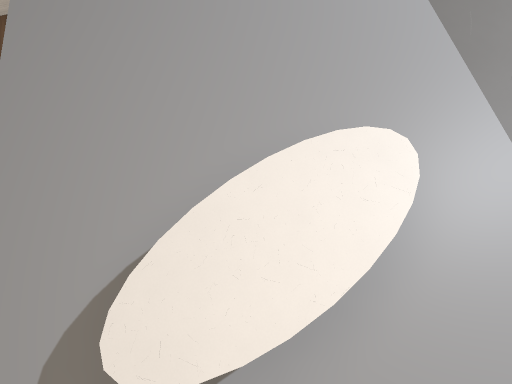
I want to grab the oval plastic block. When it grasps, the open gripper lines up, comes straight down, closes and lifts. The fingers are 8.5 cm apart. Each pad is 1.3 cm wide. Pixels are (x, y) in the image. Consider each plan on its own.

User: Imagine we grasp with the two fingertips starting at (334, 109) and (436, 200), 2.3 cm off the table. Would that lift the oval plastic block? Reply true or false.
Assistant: false

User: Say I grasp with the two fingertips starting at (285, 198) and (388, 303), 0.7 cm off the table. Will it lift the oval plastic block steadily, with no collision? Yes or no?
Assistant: No

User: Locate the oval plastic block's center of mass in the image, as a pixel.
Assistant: (275, 247)

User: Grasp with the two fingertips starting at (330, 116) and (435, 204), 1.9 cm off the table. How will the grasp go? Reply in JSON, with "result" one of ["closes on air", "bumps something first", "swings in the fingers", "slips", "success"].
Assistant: {"result": "slips"}

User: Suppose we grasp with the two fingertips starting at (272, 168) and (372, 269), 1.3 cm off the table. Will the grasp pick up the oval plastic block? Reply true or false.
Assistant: true
